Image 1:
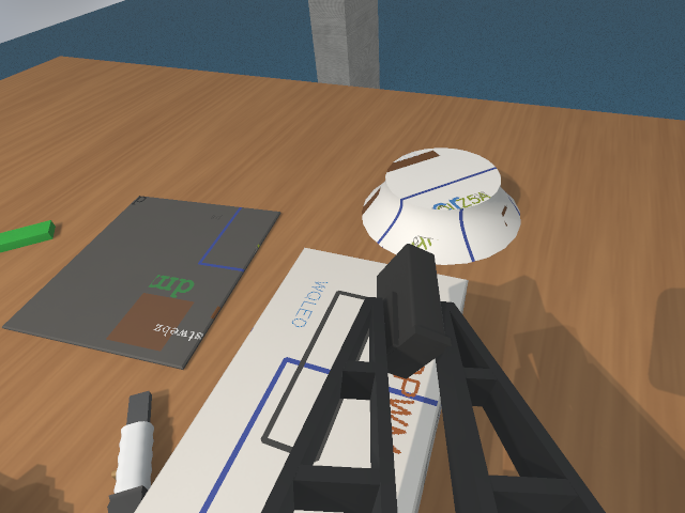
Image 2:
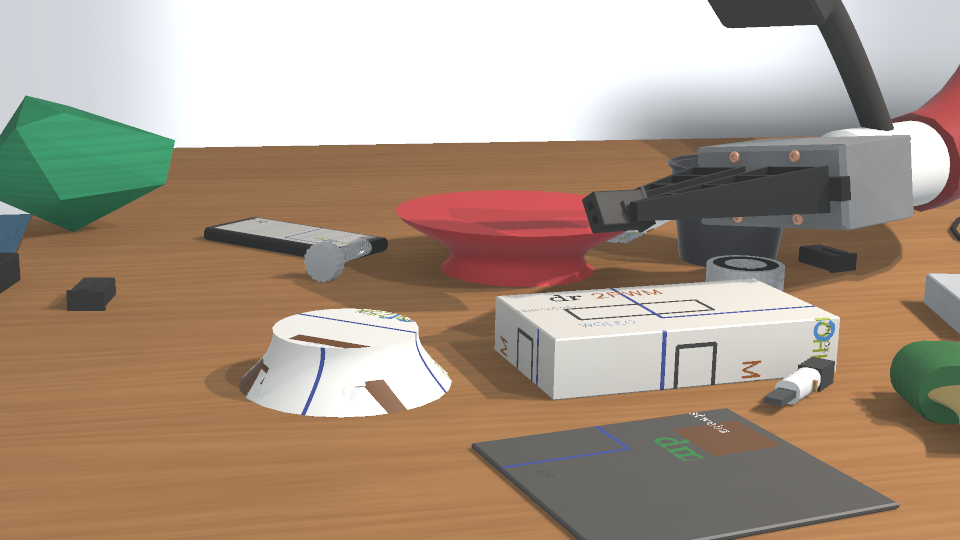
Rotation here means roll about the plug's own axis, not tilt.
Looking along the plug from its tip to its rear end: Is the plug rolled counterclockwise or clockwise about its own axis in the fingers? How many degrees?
24.7° counterclockwise

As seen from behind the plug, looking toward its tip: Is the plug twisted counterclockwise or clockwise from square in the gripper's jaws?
clockwise

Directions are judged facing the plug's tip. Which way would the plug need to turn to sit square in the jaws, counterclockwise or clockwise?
clockwise
